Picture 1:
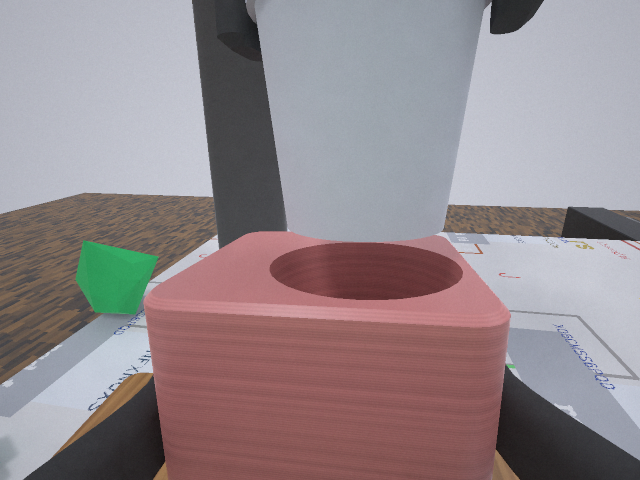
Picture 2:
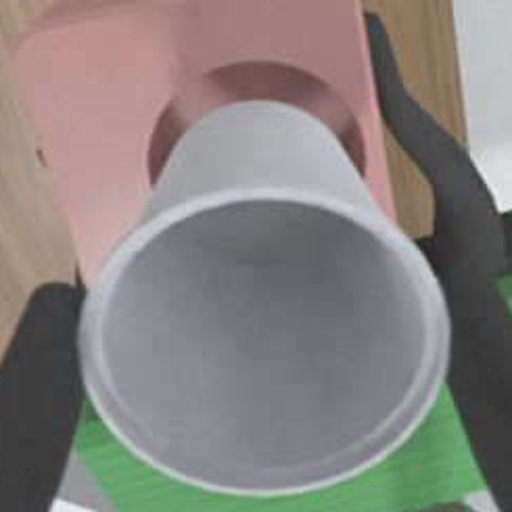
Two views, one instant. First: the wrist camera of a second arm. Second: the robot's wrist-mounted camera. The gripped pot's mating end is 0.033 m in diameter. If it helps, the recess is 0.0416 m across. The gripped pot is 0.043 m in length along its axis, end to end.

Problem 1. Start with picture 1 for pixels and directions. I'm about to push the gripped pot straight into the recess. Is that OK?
Yes. It's lined up and straight, so slide it straight in.
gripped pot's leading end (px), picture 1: [363, 224]
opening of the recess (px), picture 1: [363, 263]
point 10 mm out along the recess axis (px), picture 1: [363, 219]
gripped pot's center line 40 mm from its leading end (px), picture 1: [365, 19]
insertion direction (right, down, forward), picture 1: [0.02, 0.97, 0.22]
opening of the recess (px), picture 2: [257, 165]
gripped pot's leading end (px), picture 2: [258, 187]
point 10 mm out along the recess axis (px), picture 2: [258, 190]
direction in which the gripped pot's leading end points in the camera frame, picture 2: [-0.01, -0.31, 0.95]
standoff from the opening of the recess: 9 mm
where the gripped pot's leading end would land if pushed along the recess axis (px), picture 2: [257, 165]
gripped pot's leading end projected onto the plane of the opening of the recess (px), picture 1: [363, 263]
